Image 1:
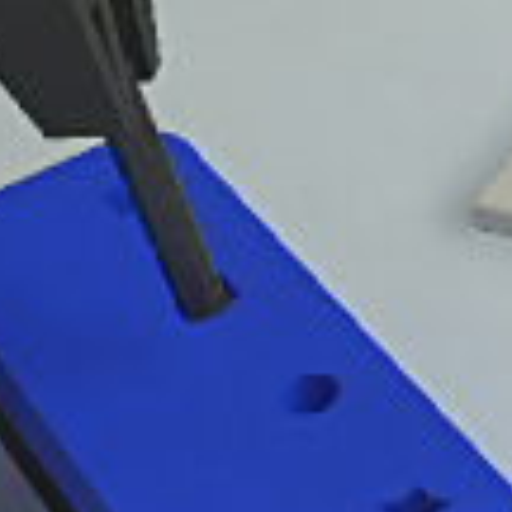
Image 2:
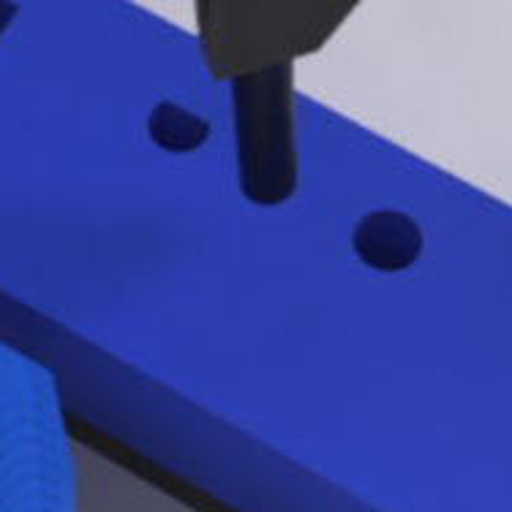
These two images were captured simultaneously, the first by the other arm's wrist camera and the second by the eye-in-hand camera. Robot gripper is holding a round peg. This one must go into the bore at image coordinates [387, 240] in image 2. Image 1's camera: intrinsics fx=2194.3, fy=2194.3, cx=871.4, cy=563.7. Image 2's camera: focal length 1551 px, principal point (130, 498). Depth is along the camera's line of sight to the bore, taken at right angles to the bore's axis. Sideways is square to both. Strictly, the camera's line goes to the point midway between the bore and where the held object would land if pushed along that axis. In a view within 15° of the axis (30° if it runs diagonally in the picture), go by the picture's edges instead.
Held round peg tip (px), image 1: (204, 307)
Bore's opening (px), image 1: (309, 394)
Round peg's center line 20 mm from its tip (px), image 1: (132, 138)
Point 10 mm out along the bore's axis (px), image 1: (283, 321)
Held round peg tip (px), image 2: (268, 181)
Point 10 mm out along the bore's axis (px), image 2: (406, 187)
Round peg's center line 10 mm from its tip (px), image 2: (264, 113)
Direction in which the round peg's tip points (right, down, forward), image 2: [0.11, 0.38, 0.92]
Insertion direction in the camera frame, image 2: [0.00, 0.30, 0.95]
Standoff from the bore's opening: 7.4 mm
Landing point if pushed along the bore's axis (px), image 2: (261, 220)
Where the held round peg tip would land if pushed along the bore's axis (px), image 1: (225, 361)
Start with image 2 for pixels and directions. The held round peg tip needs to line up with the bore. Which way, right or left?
Right
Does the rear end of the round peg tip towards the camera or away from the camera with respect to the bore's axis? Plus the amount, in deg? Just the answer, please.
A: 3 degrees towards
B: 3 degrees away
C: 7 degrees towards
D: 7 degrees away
B
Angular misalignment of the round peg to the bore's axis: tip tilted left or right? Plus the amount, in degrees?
Right, 8 degrees
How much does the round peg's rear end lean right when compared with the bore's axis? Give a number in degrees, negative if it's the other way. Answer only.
-8
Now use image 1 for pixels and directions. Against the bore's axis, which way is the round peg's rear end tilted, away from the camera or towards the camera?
Away
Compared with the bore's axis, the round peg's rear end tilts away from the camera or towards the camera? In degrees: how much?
Away, 8 degrees
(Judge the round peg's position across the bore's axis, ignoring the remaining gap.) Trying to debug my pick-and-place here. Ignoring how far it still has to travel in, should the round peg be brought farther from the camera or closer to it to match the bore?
Closer
